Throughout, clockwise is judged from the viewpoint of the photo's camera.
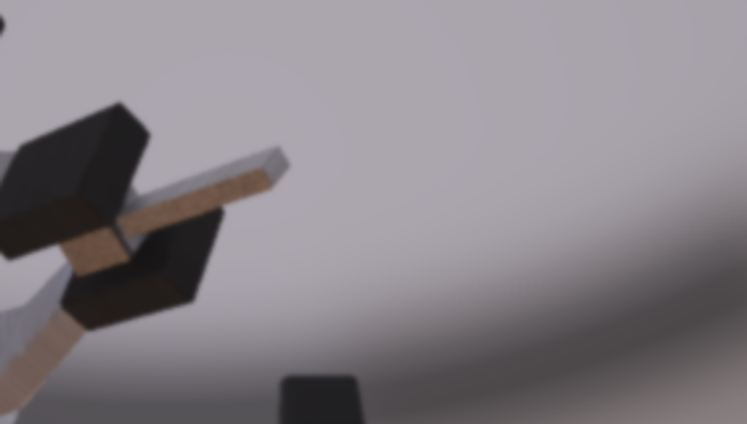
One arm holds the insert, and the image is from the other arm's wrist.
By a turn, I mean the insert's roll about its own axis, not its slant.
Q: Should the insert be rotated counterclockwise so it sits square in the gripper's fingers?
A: yes
